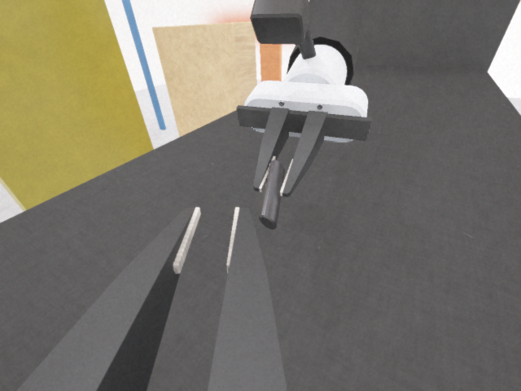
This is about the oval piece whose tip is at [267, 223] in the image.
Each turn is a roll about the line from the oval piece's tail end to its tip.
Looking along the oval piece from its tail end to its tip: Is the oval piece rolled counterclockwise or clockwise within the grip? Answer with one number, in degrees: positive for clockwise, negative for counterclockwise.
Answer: +29
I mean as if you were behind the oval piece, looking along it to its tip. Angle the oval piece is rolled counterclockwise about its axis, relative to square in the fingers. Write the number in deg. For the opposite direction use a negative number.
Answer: -29
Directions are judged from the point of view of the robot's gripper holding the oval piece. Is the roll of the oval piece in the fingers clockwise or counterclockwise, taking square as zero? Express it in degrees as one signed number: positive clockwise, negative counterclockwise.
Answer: +29
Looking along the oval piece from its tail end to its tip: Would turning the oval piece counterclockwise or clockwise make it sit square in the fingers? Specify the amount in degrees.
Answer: counterclockwise, 29 degrees
